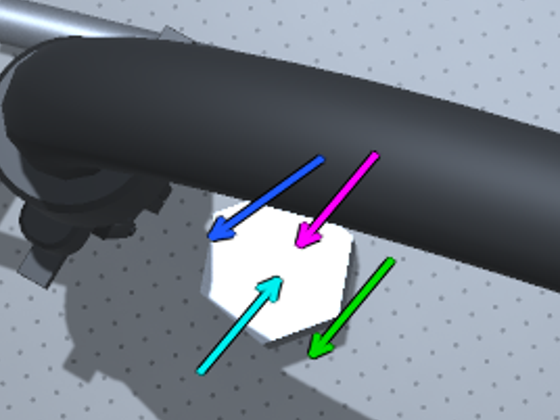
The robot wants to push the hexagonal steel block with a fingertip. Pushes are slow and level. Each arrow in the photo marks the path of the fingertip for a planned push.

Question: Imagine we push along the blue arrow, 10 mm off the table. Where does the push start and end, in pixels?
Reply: From (320, 159) to (212, 236)

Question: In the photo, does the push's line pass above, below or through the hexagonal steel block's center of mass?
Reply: Above it

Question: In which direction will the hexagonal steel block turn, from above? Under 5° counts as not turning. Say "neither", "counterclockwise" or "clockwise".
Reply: counterclockwise
